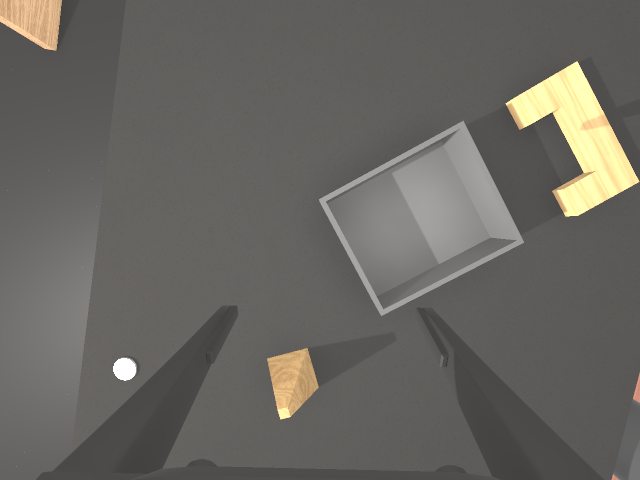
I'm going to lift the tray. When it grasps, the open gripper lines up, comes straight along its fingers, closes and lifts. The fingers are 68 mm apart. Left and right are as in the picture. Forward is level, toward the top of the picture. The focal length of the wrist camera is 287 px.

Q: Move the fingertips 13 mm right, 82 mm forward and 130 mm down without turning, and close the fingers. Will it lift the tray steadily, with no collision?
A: No.

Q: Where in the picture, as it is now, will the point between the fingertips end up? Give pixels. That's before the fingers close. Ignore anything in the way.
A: (342, 163)

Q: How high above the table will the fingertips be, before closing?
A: 26 mm
